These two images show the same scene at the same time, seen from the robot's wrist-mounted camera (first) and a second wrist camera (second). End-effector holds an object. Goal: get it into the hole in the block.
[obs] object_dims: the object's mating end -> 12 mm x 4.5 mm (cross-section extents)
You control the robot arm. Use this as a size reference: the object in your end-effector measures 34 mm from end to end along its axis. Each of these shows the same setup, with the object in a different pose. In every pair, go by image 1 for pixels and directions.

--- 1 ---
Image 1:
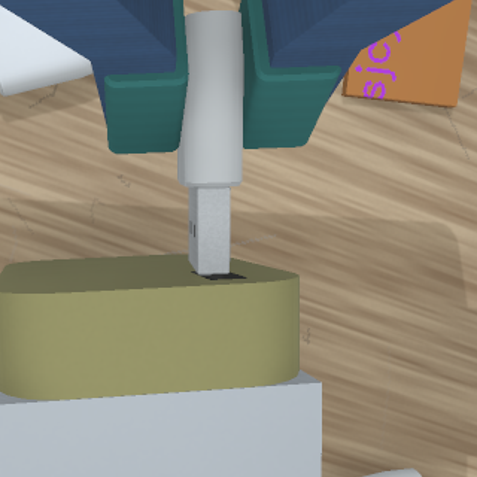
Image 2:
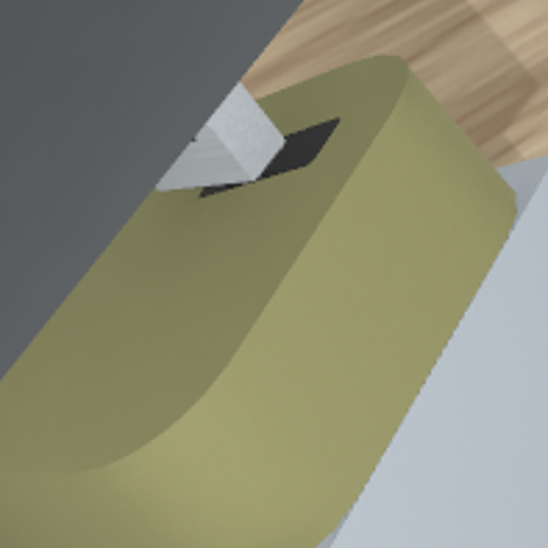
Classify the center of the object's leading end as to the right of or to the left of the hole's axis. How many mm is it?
left, 1.3 mm
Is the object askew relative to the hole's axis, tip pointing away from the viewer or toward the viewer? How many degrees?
away, 5°
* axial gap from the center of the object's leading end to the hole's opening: 0.6 mm

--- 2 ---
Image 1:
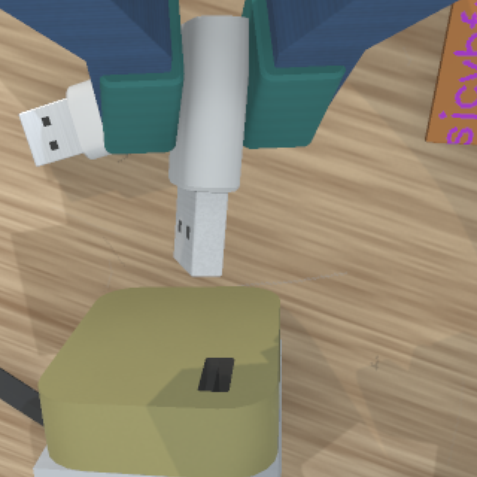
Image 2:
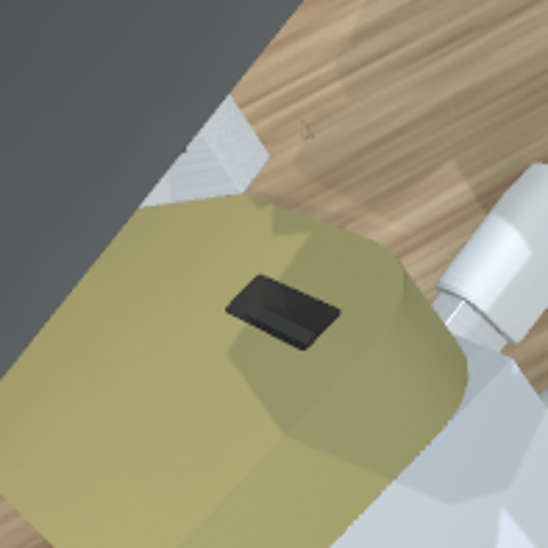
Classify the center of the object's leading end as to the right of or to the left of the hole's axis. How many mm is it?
left, 2.4 mm
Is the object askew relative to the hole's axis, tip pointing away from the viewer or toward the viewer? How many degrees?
toward, 5°
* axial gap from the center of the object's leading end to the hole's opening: 22.1 mm

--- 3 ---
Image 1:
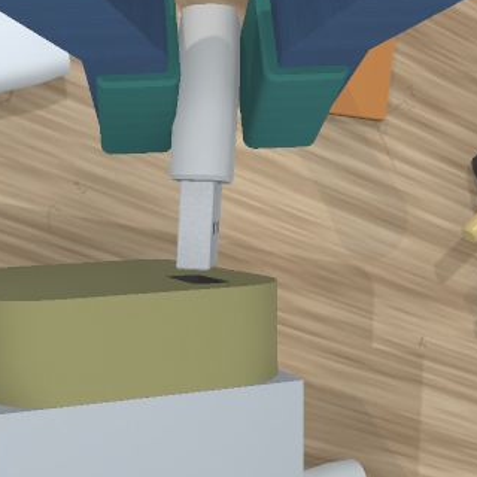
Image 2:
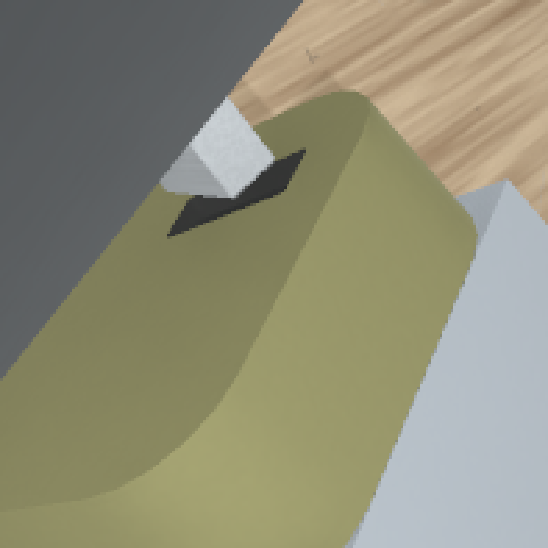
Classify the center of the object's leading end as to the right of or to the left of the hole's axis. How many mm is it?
right, 0.2 mm
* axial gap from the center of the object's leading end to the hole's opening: 1.8 mm
